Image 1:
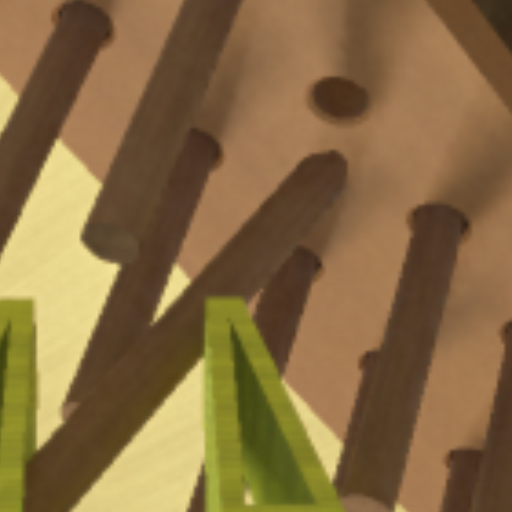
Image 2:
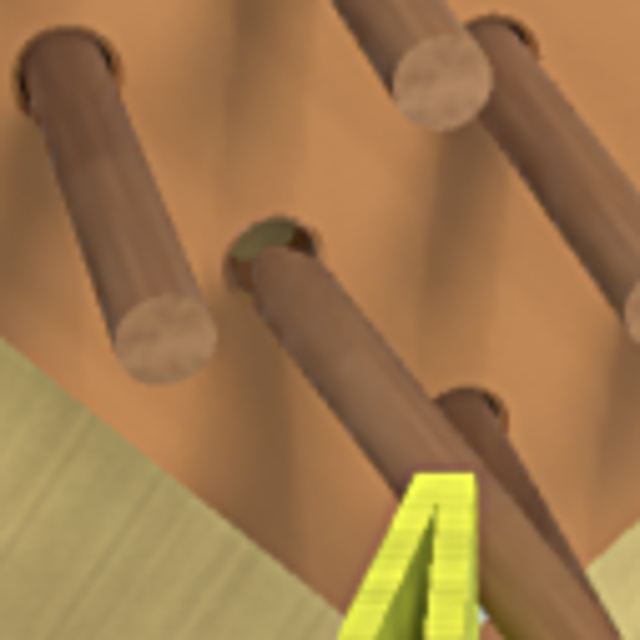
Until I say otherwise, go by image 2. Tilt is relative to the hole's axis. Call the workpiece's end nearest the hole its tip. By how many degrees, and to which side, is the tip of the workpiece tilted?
9° to the left

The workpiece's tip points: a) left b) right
a

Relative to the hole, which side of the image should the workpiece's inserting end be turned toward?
Right

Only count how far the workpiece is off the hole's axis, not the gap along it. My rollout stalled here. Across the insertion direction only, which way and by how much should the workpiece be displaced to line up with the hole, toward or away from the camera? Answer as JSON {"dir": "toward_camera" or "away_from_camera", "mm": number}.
{"dir": "away_from_camera", "mm": 2.6}

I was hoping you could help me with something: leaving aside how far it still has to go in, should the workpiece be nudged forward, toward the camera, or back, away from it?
back

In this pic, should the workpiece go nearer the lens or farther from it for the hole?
Farther

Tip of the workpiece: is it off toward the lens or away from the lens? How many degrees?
Toward the lens, 16°

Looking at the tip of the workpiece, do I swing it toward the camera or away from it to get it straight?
Away

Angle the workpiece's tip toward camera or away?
away
